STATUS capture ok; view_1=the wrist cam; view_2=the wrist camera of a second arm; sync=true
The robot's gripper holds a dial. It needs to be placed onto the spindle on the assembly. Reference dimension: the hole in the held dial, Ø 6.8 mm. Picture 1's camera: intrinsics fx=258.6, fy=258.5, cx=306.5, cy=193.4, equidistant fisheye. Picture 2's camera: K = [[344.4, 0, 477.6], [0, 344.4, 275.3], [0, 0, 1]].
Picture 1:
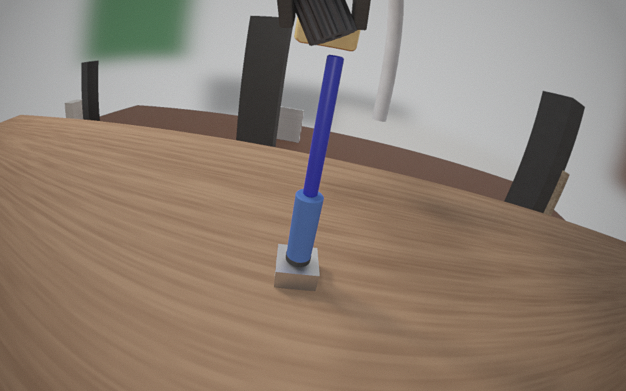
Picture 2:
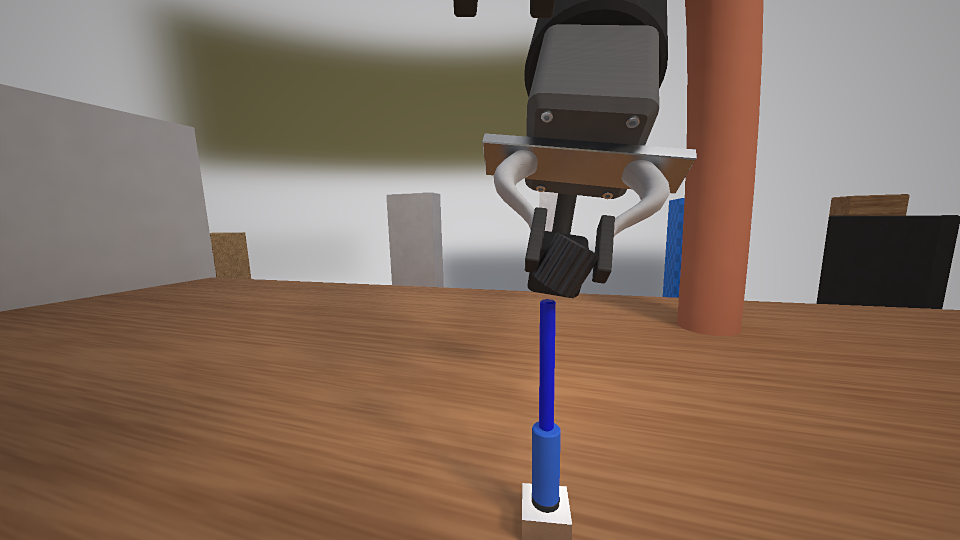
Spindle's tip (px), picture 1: (335, 55)
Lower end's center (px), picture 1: (333, 37)
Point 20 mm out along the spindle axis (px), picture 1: (345, 5)
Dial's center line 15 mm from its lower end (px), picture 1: (319, 2)
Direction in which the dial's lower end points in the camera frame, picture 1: [0.35, 0.85, 0.40]
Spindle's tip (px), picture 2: (547, 300)
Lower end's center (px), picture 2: (552, 285)
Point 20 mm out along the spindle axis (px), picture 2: (548, 252)
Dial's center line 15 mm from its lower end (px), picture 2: (572, 252)
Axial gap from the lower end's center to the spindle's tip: 7.0 mm
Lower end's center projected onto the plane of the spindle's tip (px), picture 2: (552, 302)
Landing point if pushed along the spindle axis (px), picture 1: (330, 55)
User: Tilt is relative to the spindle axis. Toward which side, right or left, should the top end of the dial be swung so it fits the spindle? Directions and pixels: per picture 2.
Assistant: left
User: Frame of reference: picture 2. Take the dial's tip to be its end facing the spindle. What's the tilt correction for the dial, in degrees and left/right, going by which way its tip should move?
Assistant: 30° right
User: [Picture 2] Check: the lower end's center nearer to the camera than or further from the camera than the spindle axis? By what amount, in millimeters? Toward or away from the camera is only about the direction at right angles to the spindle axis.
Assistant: Nearer, 2.4 mm
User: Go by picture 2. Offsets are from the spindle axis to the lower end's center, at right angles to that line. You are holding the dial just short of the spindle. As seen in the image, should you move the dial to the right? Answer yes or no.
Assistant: No
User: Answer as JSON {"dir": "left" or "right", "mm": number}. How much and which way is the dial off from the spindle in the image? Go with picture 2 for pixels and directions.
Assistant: {"dir": "right", "mm": 2.0}
